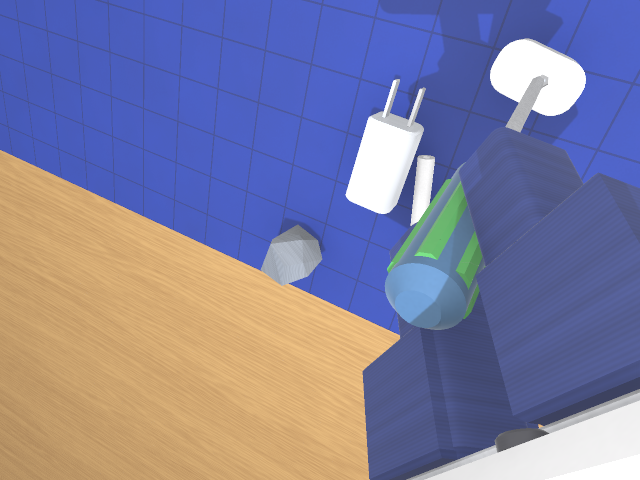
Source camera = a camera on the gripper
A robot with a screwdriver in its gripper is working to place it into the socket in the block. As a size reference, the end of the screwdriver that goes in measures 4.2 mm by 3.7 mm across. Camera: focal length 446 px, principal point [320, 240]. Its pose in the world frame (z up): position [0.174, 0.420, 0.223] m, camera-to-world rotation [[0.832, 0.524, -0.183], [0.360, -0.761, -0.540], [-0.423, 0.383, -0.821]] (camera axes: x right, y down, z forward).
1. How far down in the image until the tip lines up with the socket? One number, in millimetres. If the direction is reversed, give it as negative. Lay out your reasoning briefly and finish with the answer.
Tip at [537, 81], socket at [542, 81]
Gap along the axis ≈ 7.8 mm
Pushed straight in, it lands at [538, 79]
Its miss has a component of 1.4 px up in the image
Scale that way ≈ 2.96 px/mm
Offset = 1.4 / 2.96 = 0.5 mm
Answer: 0.5
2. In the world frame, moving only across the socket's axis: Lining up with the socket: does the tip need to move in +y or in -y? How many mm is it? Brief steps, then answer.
Move right ≈ 1.3 mm, along [0.92, 0.40, 0.00]
Move down in the image ≈ 0.5 mm, along [0.40, -0.92, 0.00]
y: 1.3 × 0.4 + 0.5 × -0.92 = 0.1 mm
Answer: 0.1 mm +y
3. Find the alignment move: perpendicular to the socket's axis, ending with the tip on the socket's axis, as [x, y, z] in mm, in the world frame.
[1.4, 0.1, 0.0]
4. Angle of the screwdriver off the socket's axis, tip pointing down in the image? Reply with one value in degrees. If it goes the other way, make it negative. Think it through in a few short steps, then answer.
Tip at [537, 81]
50 mm back along its center line: [510, 134]
If it were straight, that would be at [533, 99]
The difference has a component of 37.2 px down in the image
At about 3.92 px/mm, that's 37.2 / 3.92 = 9.5 mm
Its tail end leans asin(9.5 / 50) = 11° that way, so its tip points up in the image
Answer: -11
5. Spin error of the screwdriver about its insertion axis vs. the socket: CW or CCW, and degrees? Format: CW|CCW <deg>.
CW 8
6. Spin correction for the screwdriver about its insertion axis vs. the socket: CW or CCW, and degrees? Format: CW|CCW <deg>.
CCW 8
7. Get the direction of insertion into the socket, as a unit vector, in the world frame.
[0.00, 0.00, -1.00]
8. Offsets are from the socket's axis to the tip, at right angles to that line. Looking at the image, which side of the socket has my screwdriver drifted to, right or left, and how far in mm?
Left, 1.3 mm
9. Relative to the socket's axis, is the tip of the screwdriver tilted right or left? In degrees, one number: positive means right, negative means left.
5
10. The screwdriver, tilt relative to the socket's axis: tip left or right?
right
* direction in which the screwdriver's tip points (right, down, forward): [0.49, -0.53, 0.69]
